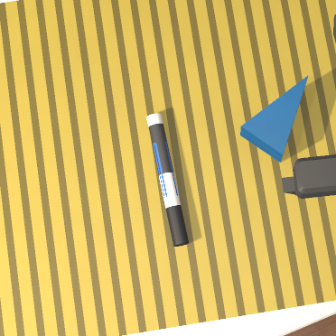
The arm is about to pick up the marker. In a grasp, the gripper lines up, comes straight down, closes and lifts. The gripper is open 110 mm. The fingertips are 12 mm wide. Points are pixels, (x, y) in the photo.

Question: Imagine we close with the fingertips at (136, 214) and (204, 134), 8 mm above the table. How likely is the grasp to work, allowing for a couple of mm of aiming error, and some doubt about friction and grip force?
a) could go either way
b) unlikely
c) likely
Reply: a
